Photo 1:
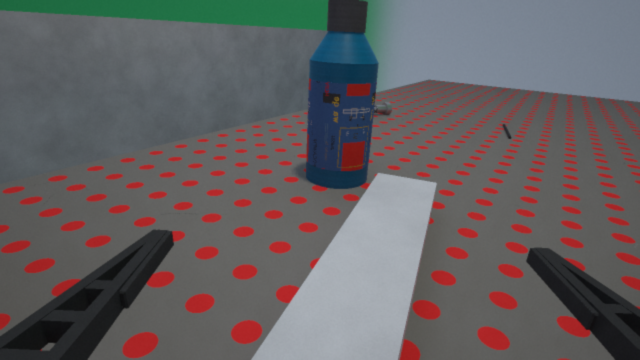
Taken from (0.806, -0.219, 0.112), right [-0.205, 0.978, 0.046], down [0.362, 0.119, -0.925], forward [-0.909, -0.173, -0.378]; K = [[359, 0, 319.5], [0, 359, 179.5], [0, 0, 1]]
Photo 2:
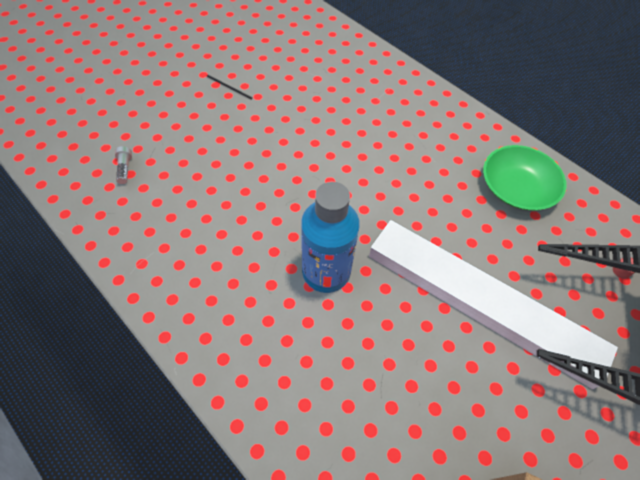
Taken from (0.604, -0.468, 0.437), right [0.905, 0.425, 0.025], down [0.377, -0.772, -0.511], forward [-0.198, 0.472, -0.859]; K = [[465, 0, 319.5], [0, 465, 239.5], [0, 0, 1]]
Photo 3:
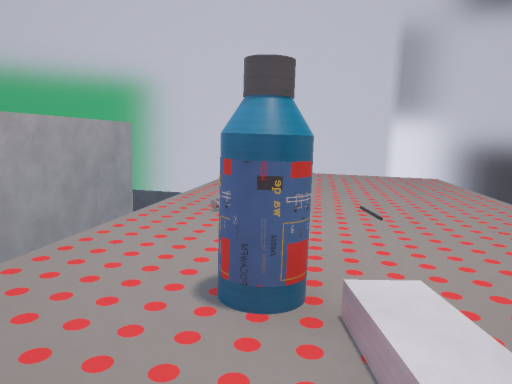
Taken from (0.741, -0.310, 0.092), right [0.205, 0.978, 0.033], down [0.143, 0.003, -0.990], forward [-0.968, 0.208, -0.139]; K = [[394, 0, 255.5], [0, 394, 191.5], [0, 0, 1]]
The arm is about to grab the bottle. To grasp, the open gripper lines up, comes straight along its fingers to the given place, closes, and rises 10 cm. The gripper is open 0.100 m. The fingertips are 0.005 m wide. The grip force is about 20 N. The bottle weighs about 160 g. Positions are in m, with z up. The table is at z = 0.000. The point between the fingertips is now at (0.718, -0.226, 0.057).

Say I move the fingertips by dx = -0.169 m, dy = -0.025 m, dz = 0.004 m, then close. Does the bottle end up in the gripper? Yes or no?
No
